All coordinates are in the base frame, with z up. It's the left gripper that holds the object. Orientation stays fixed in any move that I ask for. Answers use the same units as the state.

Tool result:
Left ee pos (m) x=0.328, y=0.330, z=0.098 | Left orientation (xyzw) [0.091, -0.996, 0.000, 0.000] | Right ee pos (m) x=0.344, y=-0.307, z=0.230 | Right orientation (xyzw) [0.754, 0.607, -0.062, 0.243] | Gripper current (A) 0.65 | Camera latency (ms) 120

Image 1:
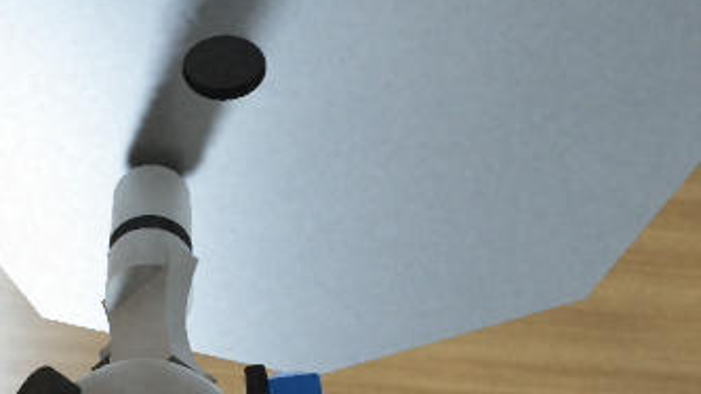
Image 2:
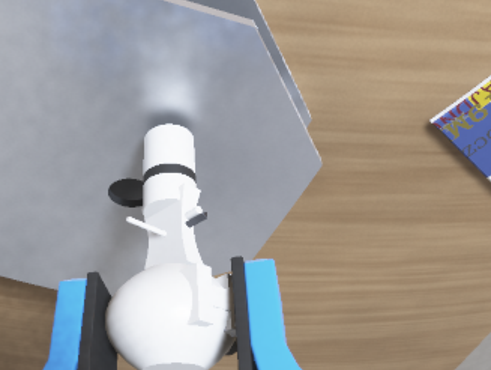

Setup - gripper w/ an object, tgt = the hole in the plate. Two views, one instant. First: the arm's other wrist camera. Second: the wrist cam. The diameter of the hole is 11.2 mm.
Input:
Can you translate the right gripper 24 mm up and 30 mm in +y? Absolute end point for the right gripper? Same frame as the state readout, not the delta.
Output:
x=0.344, y=-0.277, z=0.254
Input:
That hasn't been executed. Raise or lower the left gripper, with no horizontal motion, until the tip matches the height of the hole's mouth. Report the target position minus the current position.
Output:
x=0.000, y=0.000, z=-0.002
